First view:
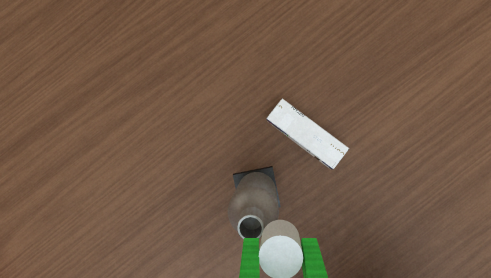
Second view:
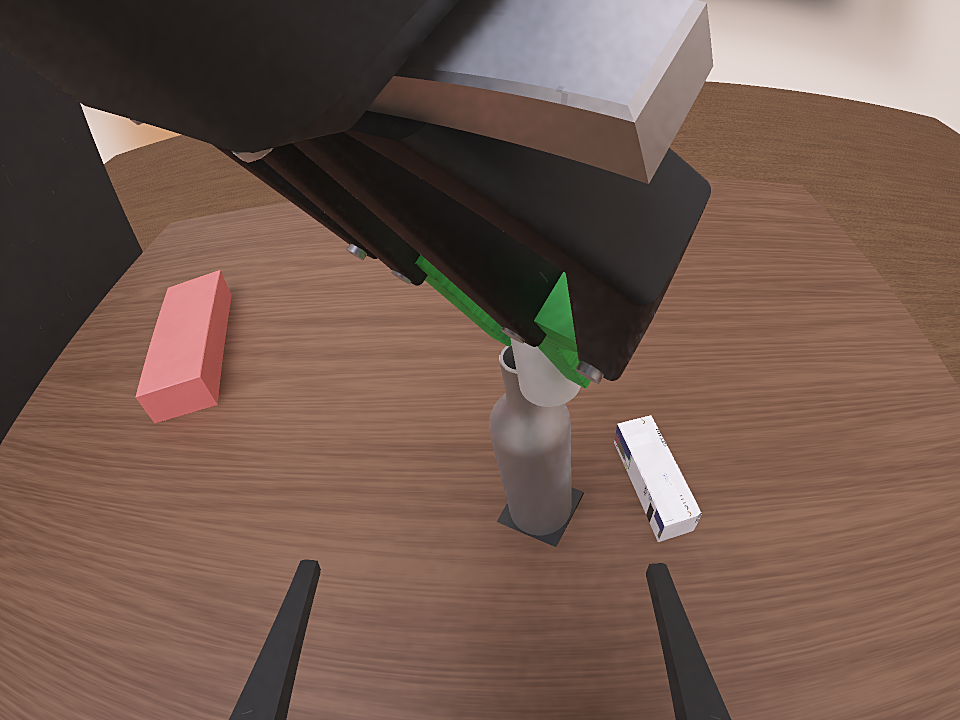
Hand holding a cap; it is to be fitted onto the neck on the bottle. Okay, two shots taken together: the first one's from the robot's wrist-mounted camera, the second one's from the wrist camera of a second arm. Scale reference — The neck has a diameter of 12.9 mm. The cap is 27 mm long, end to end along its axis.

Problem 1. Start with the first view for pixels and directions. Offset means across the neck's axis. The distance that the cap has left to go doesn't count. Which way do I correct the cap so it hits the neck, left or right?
left
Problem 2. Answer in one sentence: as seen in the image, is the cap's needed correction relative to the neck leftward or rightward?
Its needed correction is leftward.
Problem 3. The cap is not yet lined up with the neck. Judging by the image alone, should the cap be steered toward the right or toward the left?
Toward the left
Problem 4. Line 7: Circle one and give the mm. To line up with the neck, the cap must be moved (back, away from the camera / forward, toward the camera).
Forward, toward the camera, 4 mm
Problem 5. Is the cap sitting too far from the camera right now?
Yes
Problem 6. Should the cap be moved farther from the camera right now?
No
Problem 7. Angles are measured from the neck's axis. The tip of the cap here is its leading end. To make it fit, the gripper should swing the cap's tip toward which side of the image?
Left
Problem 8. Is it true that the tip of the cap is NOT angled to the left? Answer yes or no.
yes
